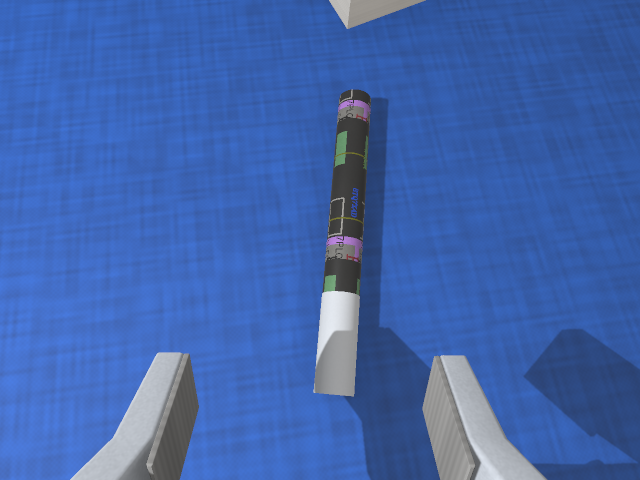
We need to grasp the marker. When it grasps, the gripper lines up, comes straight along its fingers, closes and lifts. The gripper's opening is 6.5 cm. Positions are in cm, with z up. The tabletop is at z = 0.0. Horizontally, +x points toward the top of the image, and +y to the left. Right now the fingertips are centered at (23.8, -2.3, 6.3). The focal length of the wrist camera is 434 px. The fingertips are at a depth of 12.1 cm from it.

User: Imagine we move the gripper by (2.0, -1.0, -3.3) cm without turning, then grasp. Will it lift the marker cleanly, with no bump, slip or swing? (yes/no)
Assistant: no
